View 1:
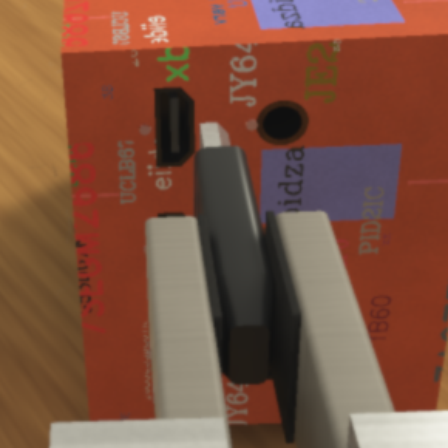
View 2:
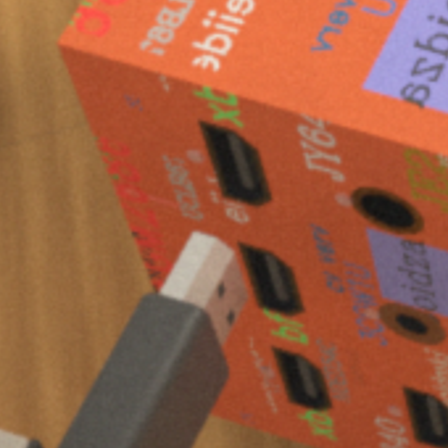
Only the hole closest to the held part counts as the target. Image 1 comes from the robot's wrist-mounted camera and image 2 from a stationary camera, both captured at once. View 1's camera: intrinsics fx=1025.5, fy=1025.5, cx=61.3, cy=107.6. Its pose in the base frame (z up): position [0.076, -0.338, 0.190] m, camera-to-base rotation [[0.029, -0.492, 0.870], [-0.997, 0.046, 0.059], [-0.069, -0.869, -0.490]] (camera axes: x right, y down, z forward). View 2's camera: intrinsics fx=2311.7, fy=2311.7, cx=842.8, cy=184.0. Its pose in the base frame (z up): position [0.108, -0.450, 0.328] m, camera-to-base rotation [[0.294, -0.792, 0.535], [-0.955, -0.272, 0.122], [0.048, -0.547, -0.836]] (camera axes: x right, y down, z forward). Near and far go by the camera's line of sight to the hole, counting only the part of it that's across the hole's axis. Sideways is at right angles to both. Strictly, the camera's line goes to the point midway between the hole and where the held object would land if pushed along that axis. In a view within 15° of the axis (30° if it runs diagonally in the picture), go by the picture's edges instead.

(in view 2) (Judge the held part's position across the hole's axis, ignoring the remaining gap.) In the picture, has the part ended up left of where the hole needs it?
No

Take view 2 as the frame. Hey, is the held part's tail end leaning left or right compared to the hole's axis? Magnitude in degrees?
0°

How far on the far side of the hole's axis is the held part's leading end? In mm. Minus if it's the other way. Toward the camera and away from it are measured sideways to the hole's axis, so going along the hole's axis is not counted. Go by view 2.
-4

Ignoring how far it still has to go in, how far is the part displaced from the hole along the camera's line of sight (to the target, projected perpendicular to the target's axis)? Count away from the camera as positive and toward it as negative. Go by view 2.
-4 mm

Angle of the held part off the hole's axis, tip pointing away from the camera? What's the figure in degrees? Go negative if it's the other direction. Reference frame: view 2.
0
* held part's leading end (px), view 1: (213, 158)
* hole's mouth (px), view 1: (175, 127)
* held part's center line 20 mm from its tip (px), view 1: (226, 230)
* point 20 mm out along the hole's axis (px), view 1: (183, 190)
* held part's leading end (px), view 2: (224, 267)
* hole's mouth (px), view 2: (238, 167)
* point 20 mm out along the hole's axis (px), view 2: (161, 305)
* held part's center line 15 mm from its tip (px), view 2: (164, 377)
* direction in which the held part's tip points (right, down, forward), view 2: [0.30, -0.79, 0.53]
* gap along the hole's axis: 14 mm
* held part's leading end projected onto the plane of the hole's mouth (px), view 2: (277, 168)
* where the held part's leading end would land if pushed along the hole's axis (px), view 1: (205, 115)

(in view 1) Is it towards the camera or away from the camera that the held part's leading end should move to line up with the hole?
away

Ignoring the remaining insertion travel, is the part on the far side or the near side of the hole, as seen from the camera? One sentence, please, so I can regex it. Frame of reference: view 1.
It is on the near side.
